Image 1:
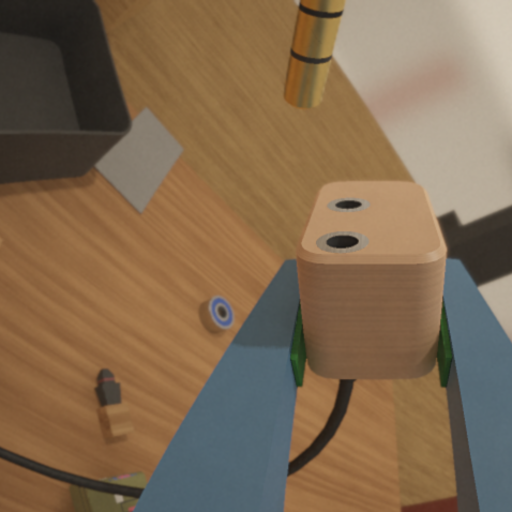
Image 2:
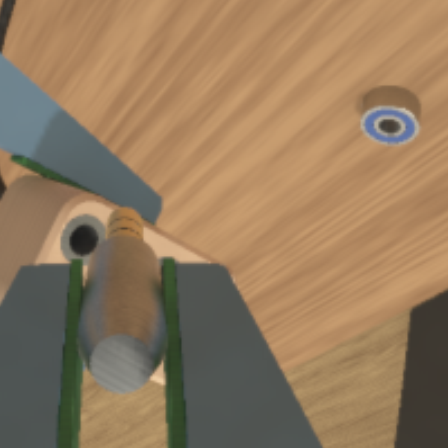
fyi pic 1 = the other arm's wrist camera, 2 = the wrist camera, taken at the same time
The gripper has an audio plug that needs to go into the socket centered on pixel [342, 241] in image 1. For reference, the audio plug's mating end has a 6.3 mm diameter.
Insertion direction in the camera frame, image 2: [-0.50, -0.29, 0.82]
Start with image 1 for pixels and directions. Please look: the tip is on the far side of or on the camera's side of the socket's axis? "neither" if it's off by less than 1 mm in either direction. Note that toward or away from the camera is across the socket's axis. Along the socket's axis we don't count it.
Camera's side
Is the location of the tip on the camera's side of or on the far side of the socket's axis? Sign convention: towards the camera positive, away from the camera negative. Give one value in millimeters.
10.4
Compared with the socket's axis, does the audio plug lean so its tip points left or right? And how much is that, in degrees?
12° left
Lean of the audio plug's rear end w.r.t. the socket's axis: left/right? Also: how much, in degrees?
12° right
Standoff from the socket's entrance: 30.1 mm
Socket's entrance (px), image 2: (83, 240)
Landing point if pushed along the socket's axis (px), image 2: (52, 196)
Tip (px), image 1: (301, 101)
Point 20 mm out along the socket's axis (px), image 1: (339, 146)
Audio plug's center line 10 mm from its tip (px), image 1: (312, 48)
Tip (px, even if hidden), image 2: (124, 223)
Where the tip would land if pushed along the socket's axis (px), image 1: (311, 266)
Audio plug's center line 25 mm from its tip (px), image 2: (123, 261)
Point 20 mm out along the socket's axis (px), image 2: (130, 261)
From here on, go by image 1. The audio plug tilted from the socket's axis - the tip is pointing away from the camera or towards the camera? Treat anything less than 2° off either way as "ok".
Away
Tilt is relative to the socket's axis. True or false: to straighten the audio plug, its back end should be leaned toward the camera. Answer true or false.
false
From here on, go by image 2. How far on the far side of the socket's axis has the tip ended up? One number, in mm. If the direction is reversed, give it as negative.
-10.7
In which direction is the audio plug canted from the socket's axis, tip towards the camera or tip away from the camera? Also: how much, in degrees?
27° away
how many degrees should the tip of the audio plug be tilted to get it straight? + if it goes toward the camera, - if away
+27°
